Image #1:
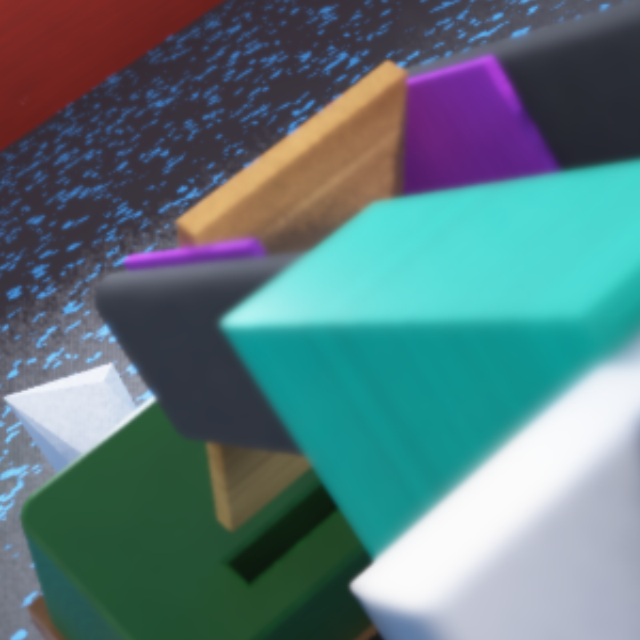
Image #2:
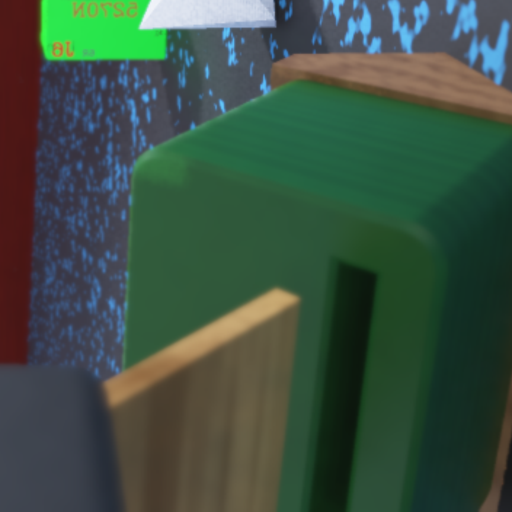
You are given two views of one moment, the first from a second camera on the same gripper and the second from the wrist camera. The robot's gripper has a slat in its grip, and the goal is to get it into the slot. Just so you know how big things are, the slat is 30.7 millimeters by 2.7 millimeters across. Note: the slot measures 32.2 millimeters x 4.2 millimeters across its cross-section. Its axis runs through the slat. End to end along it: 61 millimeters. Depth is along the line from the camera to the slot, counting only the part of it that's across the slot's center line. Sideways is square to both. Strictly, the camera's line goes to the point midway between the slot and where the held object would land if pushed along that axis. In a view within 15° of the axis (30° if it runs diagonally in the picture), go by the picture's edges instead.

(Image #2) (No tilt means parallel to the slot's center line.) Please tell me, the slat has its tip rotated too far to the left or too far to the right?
Too far to the right.

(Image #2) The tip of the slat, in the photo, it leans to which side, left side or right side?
right

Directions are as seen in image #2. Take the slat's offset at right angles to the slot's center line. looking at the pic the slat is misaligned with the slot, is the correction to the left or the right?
to the right

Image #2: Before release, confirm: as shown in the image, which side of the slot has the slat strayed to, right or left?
Left

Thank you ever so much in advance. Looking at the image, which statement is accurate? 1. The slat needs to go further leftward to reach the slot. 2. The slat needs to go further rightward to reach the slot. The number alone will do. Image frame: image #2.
2
